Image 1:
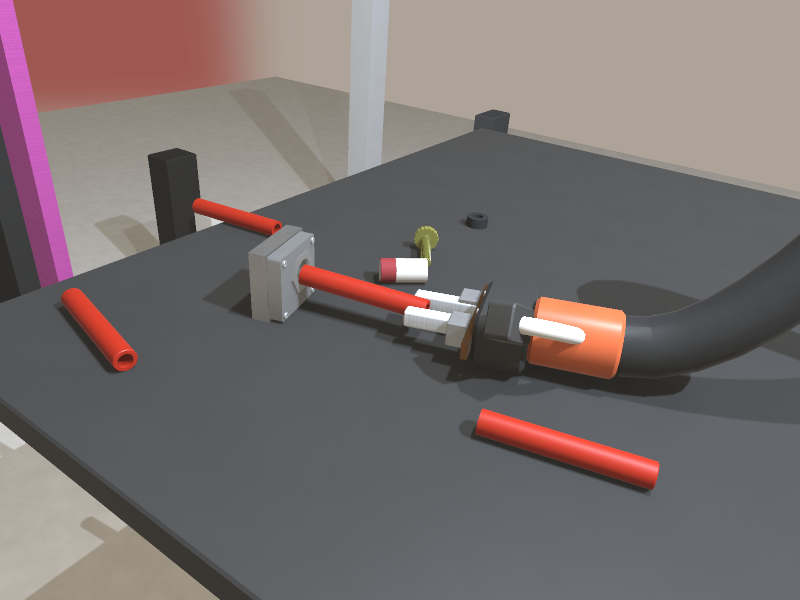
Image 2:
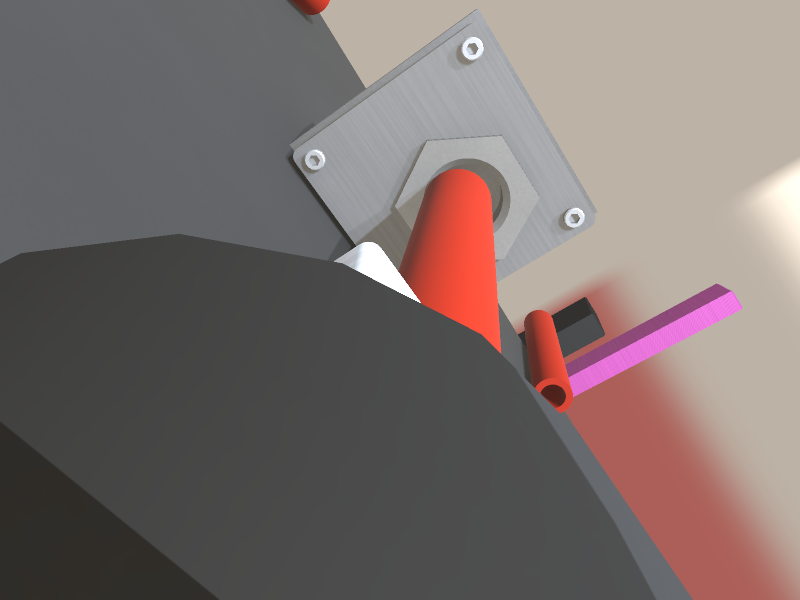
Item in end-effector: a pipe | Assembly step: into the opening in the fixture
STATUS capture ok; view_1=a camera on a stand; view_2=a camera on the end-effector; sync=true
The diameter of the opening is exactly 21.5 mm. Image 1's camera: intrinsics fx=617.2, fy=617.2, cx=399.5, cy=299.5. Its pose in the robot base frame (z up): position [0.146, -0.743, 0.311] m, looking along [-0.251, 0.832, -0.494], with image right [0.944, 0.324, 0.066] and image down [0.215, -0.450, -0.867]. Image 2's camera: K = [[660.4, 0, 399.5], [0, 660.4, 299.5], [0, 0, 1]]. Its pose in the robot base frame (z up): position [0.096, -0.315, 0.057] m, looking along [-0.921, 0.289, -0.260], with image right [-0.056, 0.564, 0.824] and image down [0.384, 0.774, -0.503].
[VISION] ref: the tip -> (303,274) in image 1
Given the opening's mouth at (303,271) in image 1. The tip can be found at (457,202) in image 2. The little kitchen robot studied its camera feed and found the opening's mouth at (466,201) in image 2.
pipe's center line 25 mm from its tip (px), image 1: (327,281)
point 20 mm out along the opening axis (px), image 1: (322,275)
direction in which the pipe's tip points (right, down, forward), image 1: [-0.93, -0.27, 0.26]
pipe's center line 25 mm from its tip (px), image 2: (454,226)
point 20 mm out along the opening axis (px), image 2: (469,220)
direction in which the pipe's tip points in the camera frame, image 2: [0.11, -0.38, 0.92]
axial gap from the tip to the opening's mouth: 0.7 mm
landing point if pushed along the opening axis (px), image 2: (457,202)
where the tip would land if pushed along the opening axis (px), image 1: (303,274)

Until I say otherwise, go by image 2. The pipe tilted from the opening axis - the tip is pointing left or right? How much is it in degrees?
right, 3°

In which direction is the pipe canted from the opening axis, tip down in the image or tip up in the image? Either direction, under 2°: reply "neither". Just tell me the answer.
neither
